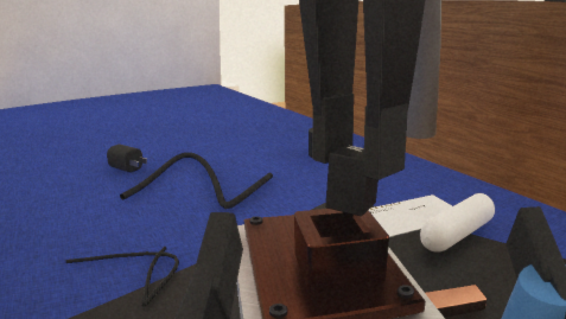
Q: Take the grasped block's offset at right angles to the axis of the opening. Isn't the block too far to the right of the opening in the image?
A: Yes
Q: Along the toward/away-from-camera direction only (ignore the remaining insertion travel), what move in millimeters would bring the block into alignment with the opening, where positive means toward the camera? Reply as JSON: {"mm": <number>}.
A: {"mm": 2.8}
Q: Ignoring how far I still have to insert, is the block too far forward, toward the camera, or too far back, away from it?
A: It's too far back.
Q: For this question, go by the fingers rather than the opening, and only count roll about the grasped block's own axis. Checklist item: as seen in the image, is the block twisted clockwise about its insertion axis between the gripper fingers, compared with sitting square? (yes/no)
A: No
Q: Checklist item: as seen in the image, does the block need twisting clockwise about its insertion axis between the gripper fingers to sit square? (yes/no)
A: Yes
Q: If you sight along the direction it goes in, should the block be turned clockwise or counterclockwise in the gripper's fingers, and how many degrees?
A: Clockwise, 19 degrees
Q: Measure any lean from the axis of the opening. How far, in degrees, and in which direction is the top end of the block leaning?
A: 3° to the right
